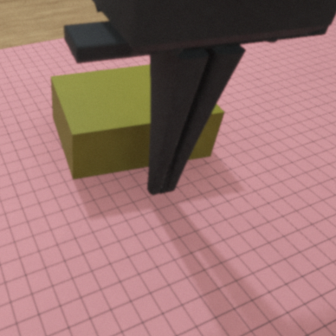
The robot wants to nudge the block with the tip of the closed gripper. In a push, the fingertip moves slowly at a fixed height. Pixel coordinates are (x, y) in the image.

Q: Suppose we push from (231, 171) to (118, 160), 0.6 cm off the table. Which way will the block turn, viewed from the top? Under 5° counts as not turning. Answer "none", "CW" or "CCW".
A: CW
